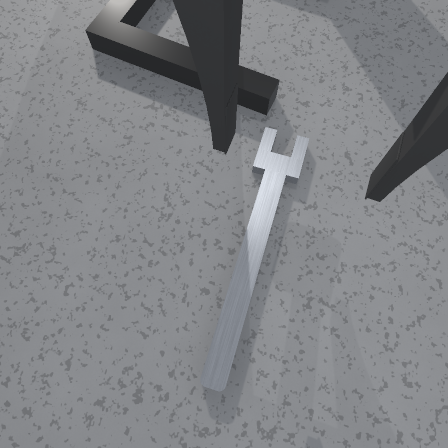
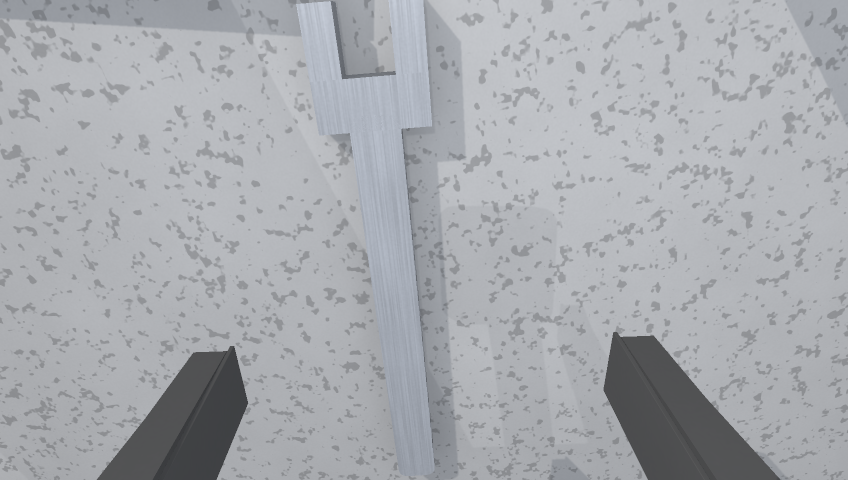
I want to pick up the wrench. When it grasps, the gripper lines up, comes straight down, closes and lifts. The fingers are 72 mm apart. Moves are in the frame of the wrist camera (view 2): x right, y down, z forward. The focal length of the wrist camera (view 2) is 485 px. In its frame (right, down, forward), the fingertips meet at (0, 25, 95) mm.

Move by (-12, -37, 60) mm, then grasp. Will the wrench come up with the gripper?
Yes

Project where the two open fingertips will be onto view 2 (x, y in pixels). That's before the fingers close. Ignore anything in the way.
(274, 205) and (499, 197)
